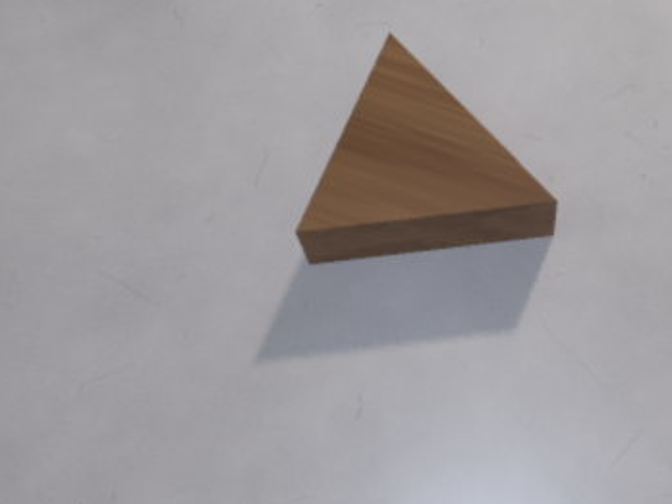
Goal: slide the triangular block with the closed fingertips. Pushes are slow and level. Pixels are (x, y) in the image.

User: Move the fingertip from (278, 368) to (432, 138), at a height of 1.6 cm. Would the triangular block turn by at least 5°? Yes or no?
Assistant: Yes
